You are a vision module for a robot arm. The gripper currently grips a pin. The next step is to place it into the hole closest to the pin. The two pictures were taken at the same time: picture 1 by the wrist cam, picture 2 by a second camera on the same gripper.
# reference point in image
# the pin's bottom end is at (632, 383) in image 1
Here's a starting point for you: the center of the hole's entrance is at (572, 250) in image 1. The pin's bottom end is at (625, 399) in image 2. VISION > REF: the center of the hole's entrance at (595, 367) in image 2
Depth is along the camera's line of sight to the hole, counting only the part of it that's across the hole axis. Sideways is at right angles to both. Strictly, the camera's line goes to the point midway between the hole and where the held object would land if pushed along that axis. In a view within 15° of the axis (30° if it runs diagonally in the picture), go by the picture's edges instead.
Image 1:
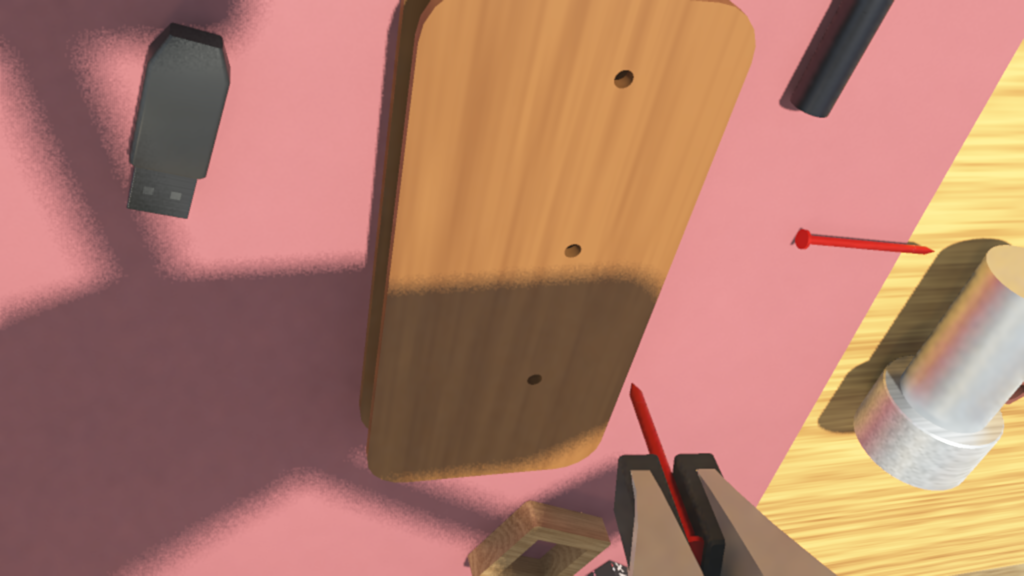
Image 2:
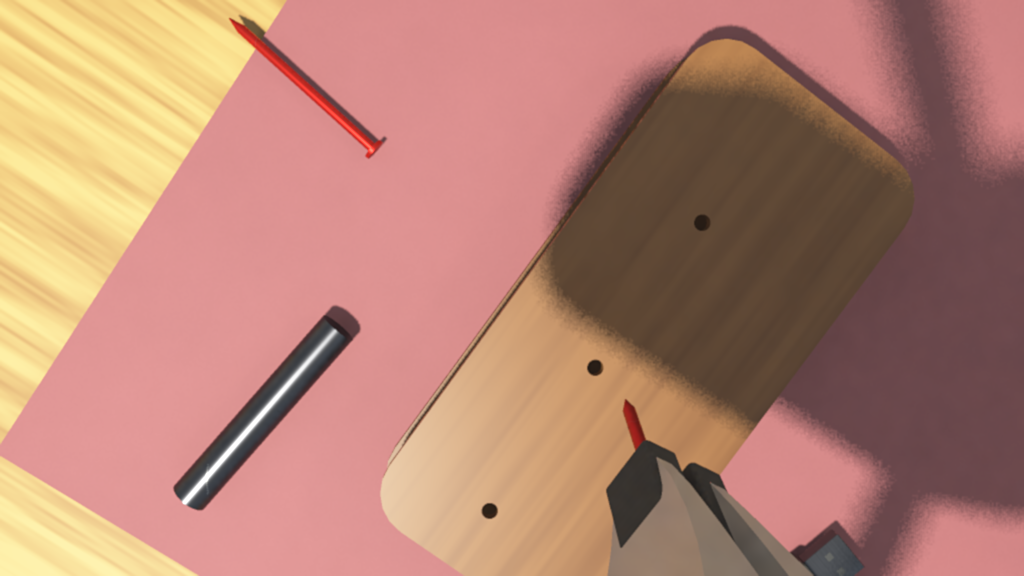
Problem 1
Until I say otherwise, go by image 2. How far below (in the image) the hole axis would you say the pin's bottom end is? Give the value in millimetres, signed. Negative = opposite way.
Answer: -0.1
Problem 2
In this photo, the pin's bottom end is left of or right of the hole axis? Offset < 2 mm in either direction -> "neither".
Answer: neither
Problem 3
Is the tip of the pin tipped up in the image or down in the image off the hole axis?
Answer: Up
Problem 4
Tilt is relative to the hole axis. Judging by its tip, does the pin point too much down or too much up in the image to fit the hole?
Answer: up
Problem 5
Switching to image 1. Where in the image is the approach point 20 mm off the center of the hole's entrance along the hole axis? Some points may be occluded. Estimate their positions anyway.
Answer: (599, 311)
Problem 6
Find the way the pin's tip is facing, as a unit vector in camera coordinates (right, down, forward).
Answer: [-0.06, -0.43, 0.90]
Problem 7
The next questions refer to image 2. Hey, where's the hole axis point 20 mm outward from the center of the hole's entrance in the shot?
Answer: (609, 382)
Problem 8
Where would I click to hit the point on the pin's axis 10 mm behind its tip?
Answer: (635, 428)
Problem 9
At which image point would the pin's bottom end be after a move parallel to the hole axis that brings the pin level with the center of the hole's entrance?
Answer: (594, 367)
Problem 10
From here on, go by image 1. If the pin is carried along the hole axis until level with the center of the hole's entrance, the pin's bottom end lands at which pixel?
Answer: (573, 251)
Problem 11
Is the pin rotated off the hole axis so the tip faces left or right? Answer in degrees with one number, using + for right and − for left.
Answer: 2.3
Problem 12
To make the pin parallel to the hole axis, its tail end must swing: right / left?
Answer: Right
